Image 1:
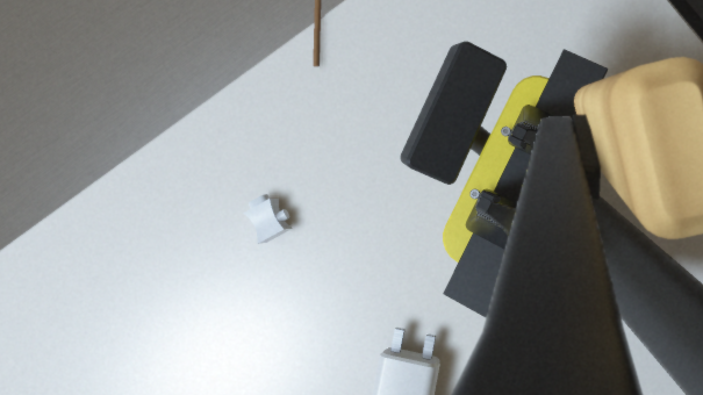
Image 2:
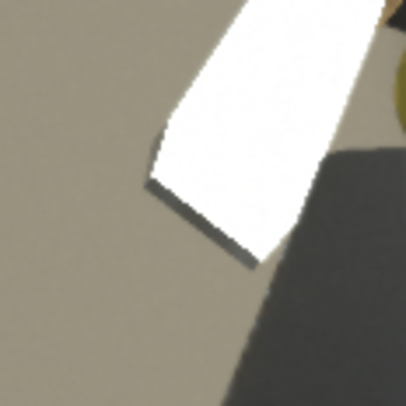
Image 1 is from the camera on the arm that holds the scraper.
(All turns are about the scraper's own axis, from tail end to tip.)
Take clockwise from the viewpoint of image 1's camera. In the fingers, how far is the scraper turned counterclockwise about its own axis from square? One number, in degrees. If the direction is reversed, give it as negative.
11.9

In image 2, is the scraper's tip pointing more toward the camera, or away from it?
toward

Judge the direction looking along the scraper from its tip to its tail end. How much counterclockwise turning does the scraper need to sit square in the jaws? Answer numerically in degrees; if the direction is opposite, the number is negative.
11.9
